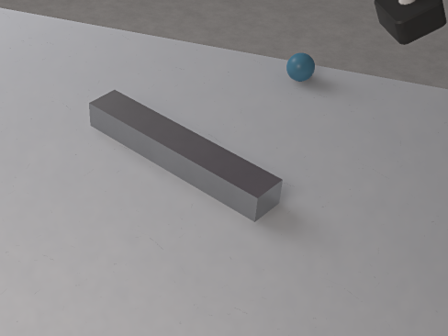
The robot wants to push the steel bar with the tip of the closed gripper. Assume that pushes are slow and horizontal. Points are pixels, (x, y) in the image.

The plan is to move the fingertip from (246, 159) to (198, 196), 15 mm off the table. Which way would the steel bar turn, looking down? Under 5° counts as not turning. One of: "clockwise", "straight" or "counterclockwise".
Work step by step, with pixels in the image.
In the image, it goes mostly left.
The center of mass is at (179, 150).
The push's line passes below the center of mass.
Pushing left, below the center of mass, turns it clockwise.
Answer: clockwise
